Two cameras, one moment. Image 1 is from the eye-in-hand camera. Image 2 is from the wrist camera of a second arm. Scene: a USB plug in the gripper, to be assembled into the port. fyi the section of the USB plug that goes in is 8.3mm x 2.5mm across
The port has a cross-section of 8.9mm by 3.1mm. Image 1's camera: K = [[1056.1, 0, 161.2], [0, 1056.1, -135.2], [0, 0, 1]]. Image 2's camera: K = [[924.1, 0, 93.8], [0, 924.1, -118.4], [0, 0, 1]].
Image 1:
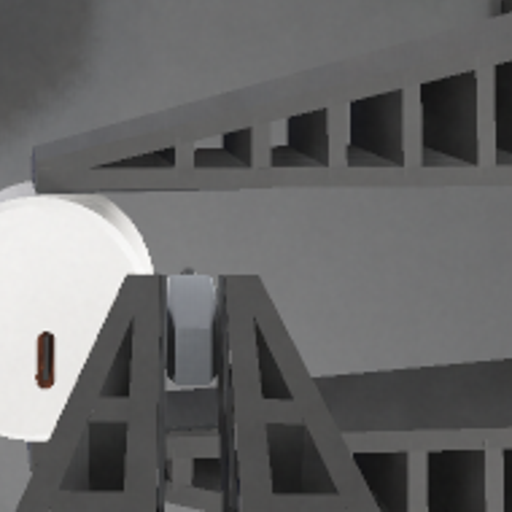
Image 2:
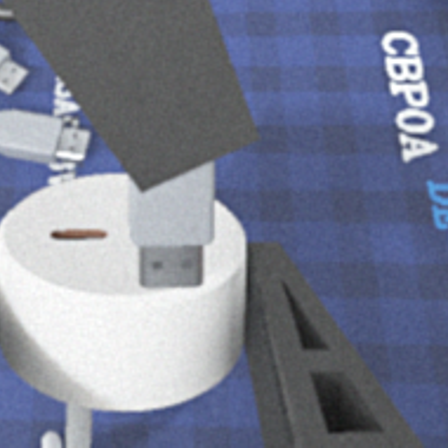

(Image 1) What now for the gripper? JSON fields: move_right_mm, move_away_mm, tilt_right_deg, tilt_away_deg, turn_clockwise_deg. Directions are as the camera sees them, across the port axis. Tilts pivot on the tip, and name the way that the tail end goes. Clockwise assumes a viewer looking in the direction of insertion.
{"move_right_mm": -20.7, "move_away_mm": 15.3, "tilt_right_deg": 0, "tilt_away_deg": -1, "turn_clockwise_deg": 0}
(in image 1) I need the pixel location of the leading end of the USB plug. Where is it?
(188, 294)
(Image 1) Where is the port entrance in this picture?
(45, 360)
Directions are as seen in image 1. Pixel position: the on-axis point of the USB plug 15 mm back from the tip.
(190, 327)
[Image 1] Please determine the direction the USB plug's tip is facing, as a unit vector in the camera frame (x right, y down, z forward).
[0.00, 0.10, 1.00]
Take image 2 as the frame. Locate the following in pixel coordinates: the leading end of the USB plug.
(171, 284)
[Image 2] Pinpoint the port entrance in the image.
(78, 234)
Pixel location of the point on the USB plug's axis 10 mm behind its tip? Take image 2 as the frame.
(170, 209)
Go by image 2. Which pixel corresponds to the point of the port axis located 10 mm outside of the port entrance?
(77, 172)
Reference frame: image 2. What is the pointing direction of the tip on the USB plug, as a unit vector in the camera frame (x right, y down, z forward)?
[0.02, 0.99, 0.15]
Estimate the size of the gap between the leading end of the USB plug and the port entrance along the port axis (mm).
5.9
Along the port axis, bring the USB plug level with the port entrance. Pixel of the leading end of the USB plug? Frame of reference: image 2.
(171, 327)
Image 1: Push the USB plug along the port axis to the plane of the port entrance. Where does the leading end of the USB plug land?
(187, 283)
